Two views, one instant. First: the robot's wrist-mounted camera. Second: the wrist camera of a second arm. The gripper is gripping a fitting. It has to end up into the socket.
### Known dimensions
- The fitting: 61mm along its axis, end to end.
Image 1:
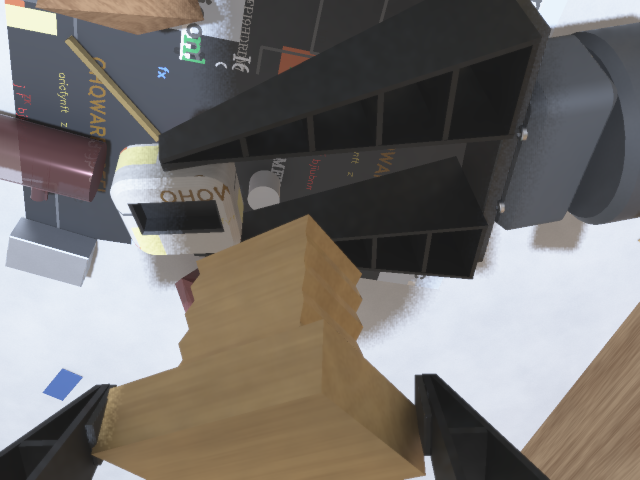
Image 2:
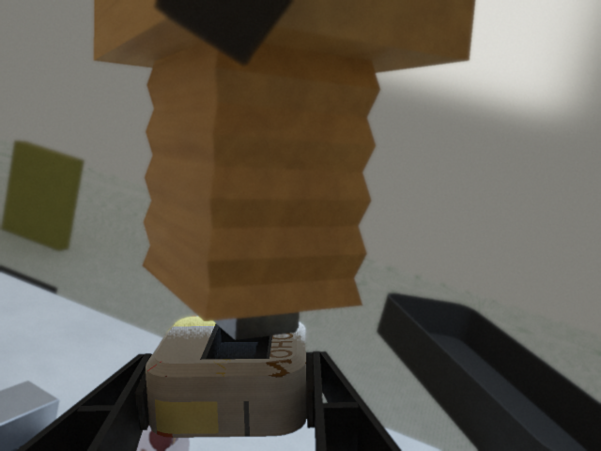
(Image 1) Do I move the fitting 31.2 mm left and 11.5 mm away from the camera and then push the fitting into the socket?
Not yet. Swing the fitting's rear end 3 degrees right and 4 degrees away from the camera, pivoting on its leading end. Turn it 29 degrees clockwise, as seen from its rear end. Then make that move, and push it straight in.
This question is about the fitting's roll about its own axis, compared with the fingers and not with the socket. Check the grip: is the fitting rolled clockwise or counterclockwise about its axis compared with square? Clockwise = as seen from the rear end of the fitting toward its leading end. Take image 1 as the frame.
Counterclockwise
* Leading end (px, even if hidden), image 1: (281, 250)
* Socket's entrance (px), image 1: (177, 218)
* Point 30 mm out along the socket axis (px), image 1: (163, 301)
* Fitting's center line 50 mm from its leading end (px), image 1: (265, 415)
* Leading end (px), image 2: (240, 317)
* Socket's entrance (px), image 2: (241, 336)
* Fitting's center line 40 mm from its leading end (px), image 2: (252, 96)
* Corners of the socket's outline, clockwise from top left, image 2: (220, 320), (271, 319), (265, 357), (204, 358)
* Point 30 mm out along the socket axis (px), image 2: (236, 217)
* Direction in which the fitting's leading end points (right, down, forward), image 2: [-0.06, 0.99, 0.14]
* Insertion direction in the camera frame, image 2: [0.02, 0.98, 0.18]
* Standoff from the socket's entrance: 16.8 mm
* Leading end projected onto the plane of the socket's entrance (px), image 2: (243, 401)
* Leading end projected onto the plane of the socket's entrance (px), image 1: (282, 205)
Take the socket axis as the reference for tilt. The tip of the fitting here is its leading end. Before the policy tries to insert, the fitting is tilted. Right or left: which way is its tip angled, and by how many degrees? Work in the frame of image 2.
Left, 5 degrees
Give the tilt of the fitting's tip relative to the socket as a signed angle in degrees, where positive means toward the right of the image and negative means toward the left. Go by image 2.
-5°
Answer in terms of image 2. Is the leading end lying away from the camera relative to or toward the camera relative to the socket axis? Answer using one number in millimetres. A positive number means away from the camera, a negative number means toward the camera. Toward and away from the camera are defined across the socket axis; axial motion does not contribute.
-33.3
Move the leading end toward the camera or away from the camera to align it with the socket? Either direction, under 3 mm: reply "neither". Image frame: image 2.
Away
